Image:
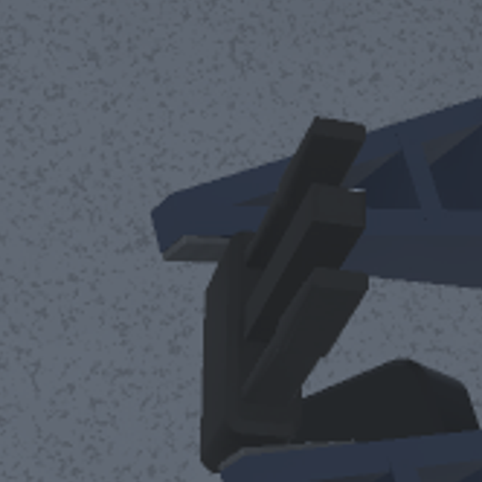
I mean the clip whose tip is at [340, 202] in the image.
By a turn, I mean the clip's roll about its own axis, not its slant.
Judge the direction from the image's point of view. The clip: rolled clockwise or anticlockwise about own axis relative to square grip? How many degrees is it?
15.7° clockwise

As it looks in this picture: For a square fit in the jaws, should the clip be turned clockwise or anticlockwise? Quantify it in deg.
15.7° anticlockwise

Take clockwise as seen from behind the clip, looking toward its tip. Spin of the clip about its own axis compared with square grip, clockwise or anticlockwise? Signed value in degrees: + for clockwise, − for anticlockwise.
-15.7
